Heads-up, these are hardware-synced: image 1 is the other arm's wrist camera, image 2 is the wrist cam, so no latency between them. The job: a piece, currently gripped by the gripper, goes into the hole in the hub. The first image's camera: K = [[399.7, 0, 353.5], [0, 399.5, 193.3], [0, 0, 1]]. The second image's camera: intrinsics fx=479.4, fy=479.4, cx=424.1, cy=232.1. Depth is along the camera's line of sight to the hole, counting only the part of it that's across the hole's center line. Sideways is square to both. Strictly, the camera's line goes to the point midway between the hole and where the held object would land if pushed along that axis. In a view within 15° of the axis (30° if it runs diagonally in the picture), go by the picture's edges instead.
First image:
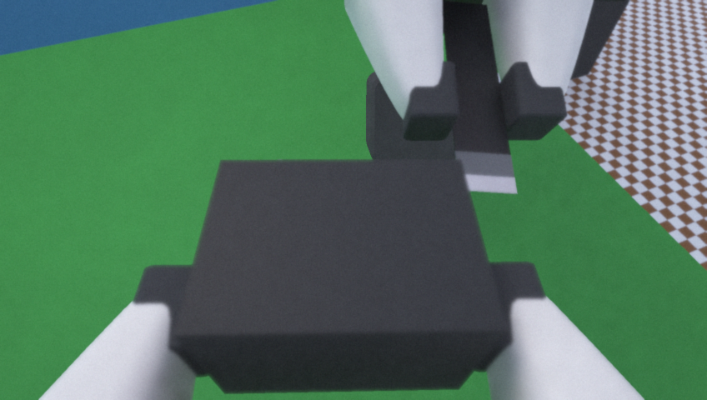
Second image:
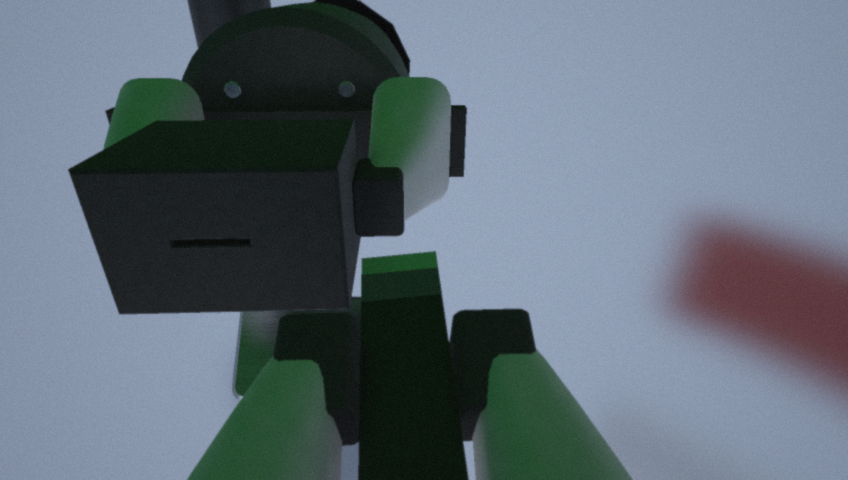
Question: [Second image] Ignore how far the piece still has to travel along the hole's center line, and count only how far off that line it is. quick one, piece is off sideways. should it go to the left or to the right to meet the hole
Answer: to the left

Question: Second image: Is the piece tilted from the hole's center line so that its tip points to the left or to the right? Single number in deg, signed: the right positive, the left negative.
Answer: -8

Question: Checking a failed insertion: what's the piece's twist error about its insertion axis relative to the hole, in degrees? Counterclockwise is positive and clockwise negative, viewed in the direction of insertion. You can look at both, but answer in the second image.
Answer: 4°

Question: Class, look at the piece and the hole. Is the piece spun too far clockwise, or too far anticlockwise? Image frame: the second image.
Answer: anticlockwise

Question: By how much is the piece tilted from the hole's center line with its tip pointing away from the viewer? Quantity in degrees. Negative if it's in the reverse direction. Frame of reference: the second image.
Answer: -13

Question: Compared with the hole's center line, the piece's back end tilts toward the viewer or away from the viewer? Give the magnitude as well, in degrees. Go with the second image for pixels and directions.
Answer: 13 degrees away

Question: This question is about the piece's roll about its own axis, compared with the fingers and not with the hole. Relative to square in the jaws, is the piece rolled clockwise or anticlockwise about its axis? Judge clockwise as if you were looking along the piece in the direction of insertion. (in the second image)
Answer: anticlockwise
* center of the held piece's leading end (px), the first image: (487, 192)
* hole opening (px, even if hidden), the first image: (335, 209)
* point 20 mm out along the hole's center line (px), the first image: (336, 146)
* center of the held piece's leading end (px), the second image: (398, 255)
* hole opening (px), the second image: (210, 242)
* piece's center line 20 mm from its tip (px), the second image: (405, 350)
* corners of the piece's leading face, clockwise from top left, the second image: (361, 258), (435, 251), (435, 253), (362, 260)
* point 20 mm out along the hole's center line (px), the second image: (162, 308)
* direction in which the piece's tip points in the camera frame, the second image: [-0.08, -0.68, 0.73]
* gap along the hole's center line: 3.4 mm
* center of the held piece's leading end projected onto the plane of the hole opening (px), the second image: (398, 246)
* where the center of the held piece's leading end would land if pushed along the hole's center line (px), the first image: (491, 204)
